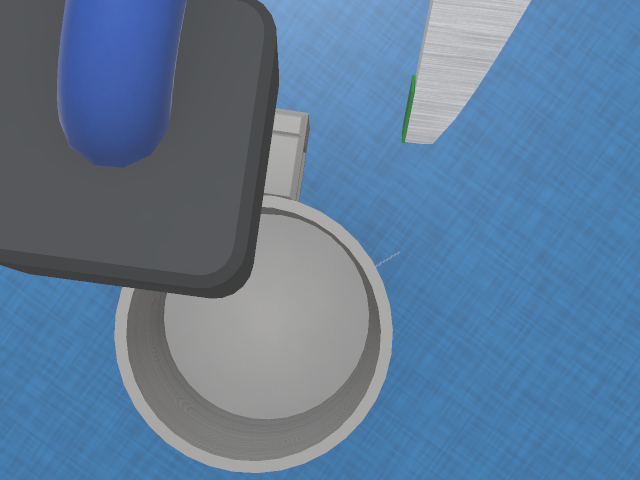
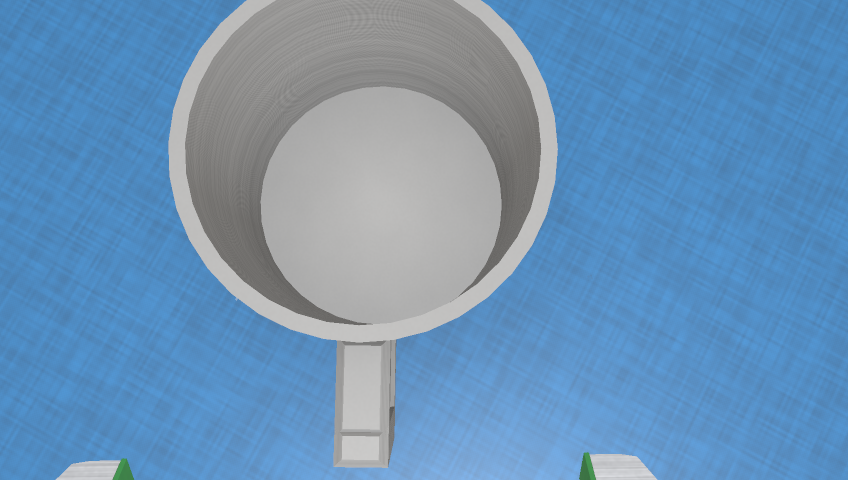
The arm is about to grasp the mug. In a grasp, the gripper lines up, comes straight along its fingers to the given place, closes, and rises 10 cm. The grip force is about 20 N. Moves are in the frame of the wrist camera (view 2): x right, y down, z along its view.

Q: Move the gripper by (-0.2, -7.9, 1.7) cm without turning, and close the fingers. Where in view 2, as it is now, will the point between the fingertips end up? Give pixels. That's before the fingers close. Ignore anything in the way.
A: (352, 2)

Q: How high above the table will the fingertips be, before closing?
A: 9.8 cm

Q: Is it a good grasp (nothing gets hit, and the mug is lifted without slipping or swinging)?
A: No.
